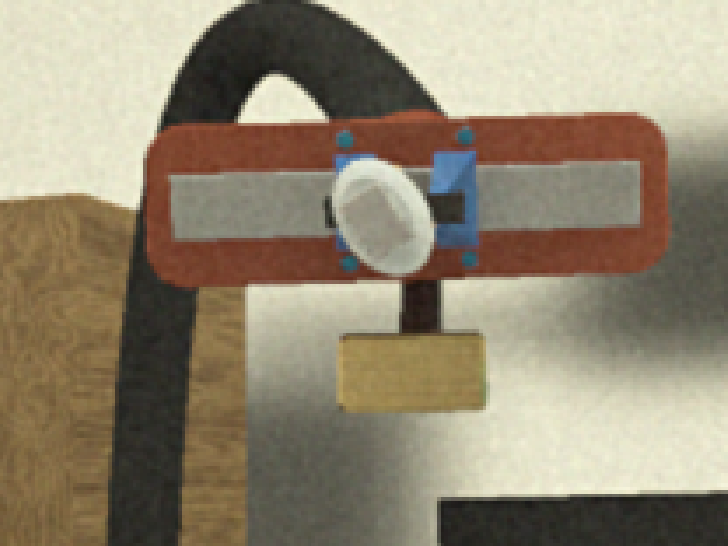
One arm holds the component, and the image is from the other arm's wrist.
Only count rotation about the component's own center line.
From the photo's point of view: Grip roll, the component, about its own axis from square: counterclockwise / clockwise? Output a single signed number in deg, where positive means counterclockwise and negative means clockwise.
30
